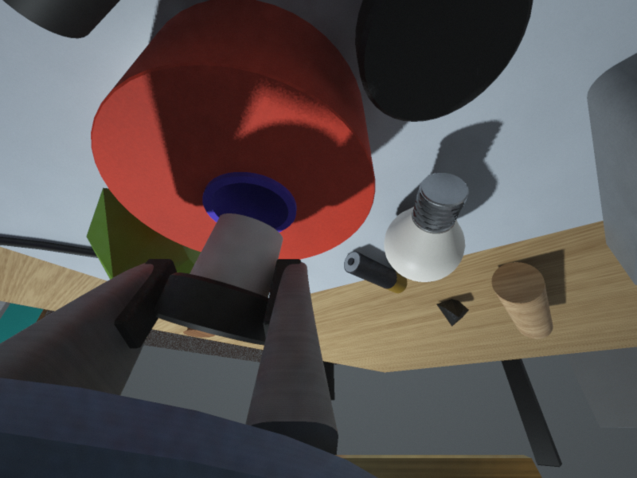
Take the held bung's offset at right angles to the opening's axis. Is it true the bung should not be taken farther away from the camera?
Yes

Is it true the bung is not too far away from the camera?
No

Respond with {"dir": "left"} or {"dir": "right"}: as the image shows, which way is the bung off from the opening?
{"dir": "right"}

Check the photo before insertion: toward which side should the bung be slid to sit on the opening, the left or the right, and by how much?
The left, 1.3 mm

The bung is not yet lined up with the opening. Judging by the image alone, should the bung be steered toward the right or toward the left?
Toward the left

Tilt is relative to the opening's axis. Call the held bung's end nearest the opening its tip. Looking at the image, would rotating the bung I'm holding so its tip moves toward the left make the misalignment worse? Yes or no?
No

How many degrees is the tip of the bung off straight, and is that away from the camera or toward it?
15.7°, toward the camera

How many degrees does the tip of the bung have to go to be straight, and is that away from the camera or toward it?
15.7°, away from the camera
